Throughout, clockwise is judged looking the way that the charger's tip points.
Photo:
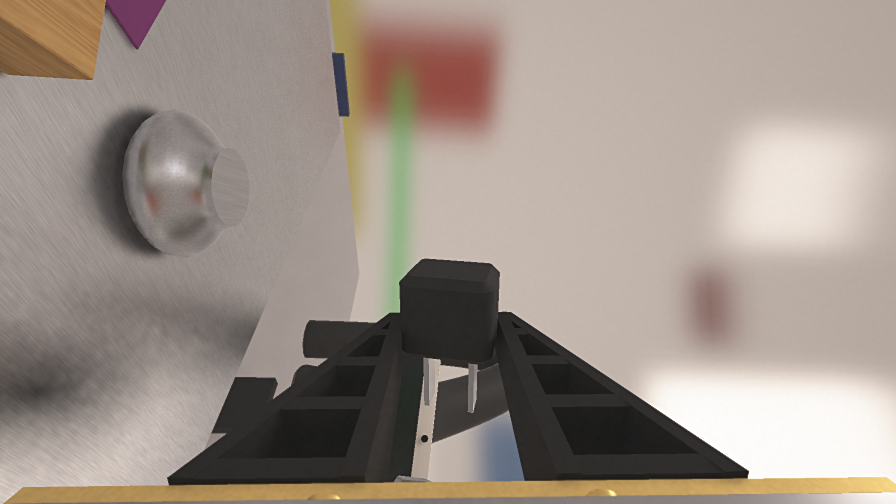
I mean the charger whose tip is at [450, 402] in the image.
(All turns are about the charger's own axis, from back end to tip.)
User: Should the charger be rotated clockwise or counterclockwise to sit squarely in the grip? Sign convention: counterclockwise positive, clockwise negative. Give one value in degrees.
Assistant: 14
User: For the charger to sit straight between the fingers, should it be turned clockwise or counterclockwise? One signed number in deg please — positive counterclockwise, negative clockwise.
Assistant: 14
